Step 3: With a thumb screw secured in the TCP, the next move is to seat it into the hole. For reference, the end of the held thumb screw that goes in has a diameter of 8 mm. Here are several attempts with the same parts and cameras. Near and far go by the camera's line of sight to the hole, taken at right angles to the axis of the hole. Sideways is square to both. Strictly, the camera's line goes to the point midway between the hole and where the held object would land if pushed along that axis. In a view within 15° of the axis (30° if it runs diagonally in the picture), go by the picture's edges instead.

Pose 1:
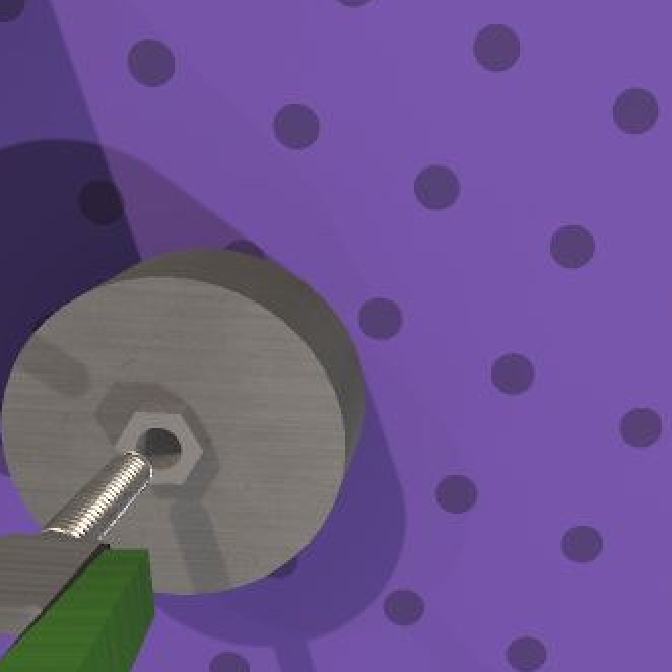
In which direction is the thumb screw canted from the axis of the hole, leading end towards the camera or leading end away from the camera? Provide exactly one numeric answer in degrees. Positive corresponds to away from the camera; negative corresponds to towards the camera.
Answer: -2

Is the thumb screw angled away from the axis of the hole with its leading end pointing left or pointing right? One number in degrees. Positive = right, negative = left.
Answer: 1

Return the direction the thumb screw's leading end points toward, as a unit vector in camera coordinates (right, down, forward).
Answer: [0.02, -0.23, 0.97]

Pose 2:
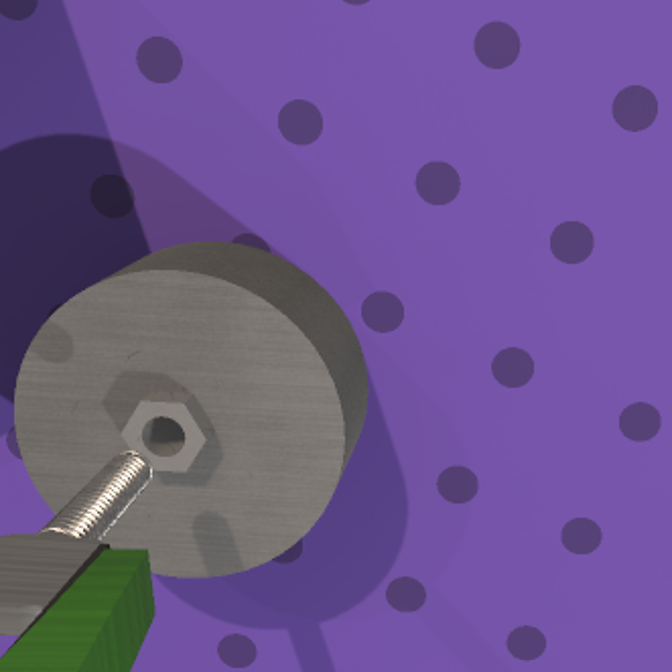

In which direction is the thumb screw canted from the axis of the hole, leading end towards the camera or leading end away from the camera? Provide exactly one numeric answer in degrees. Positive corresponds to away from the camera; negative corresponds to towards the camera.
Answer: 0

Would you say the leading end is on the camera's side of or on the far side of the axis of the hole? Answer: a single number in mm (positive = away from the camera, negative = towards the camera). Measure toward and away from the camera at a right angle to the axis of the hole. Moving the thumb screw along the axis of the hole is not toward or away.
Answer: 0.0

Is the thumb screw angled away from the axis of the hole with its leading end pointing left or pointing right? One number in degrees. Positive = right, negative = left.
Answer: 0

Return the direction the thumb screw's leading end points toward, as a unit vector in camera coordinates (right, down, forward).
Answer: [0.02, -0.23, 0.97]

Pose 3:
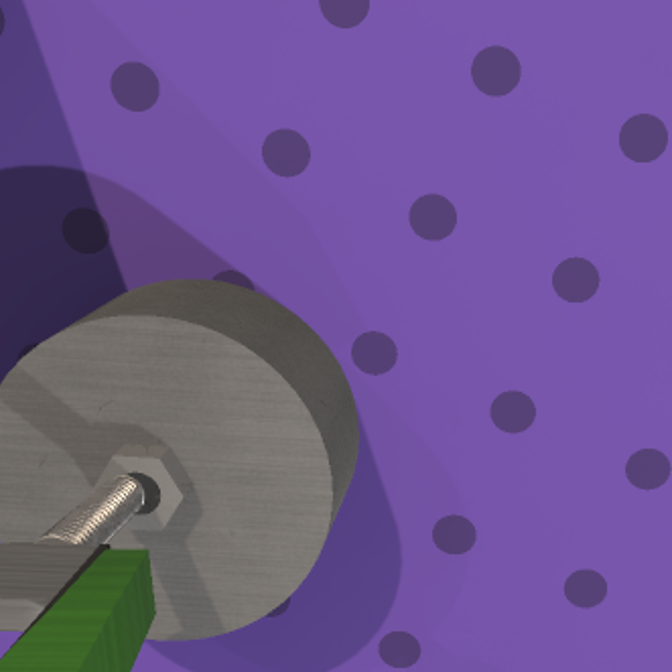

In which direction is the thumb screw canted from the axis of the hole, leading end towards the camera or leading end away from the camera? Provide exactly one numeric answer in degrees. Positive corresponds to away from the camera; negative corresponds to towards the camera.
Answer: 7

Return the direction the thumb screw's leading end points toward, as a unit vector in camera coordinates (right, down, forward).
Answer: [-0.03, -0.10, 0.99]

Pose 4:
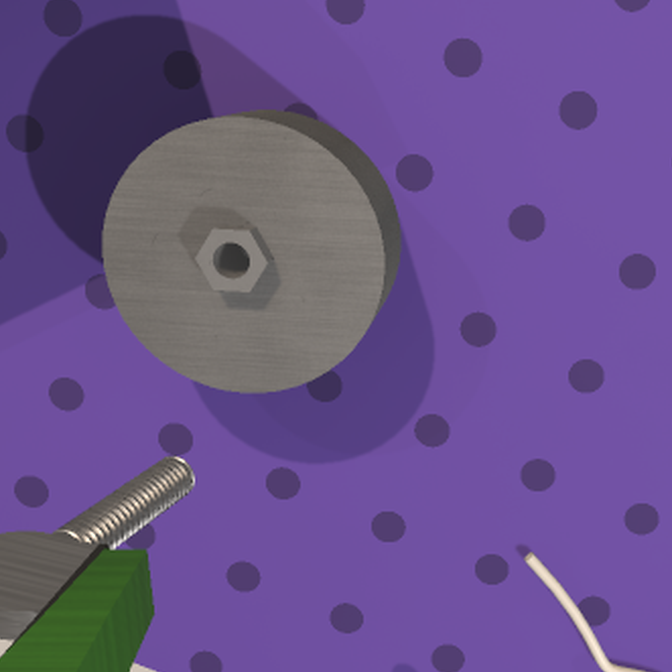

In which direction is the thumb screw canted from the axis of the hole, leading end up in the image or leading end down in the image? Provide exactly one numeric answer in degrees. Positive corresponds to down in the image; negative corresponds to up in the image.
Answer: 0

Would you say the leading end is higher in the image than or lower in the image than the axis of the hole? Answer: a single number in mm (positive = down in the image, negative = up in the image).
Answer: 27.6

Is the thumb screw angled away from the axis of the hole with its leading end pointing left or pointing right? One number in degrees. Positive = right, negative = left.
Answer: 14

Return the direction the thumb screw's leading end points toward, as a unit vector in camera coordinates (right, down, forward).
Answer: [0.26, -0.21, 0.94]

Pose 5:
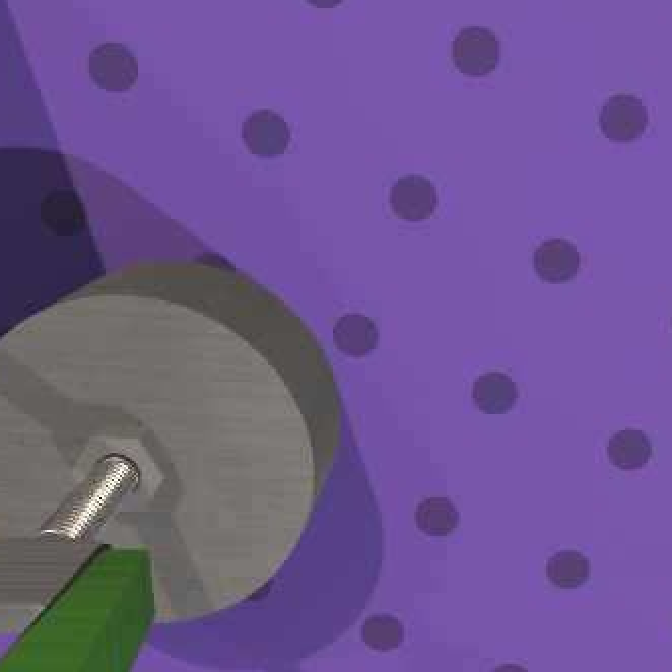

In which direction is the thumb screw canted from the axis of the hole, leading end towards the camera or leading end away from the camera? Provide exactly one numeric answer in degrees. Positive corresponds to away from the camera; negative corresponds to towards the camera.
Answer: 4

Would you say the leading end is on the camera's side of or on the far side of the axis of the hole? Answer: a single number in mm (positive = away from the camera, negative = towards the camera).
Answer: 0.1

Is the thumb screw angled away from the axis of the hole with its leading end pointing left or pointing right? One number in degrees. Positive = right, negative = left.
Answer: -1

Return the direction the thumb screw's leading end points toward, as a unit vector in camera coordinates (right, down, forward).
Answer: [-0.07, -0.19, 0.98]

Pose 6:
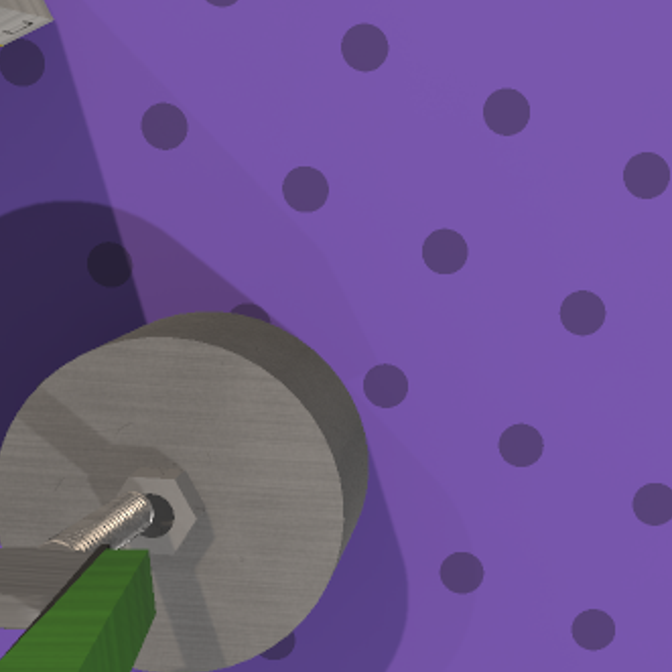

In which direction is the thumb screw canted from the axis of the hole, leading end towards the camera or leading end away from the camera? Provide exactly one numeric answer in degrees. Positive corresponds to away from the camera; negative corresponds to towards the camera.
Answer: 4

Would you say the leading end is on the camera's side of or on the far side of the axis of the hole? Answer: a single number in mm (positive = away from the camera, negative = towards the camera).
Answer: 0.5

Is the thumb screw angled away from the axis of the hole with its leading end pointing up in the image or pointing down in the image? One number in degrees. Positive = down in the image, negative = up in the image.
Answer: 4

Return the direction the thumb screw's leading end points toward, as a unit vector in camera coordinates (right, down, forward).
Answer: [0.01, -0.01, 1.00]

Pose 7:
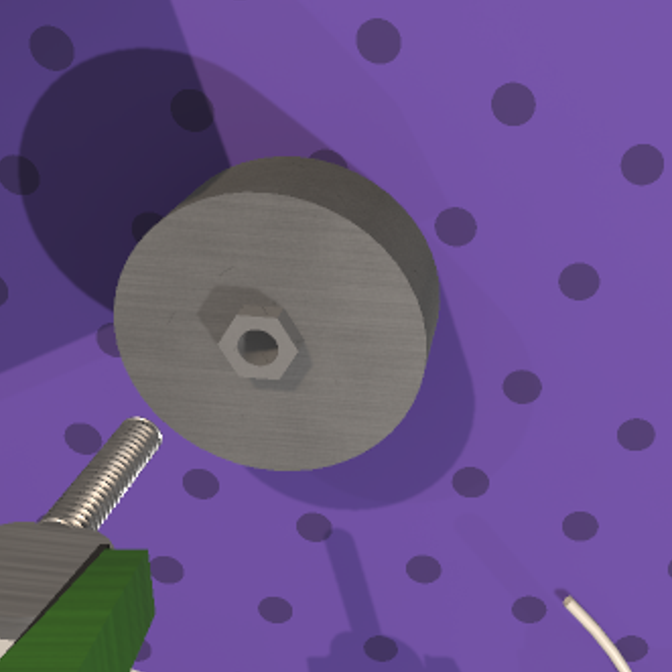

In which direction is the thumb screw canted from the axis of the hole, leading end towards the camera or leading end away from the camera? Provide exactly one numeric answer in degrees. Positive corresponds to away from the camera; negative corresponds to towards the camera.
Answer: -4

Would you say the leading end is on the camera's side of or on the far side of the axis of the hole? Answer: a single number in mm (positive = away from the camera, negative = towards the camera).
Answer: 8.3

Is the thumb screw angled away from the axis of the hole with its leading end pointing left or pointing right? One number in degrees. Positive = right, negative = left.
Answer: 2

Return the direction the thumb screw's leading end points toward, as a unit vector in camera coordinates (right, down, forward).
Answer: [0.09, -0.41, 0.91]

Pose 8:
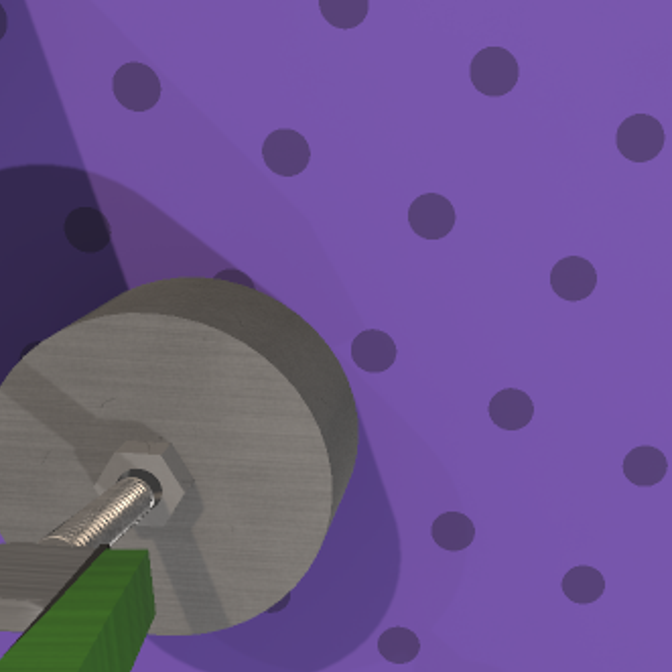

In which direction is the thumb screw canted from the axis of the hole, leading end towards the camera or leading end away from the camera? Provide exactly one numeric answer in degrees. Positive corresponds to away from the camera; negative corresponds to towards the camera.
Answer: 6

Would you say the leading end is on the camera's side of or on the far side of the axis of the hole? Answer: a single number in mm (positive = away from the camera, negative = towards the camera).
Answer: 0.1

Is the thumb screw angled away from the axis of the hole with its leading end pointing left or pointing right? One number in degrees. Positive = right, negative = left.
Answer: 5

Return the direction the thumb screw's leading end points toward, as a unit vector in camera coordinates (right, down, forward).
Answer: [0.02, -0.09, 1.00]
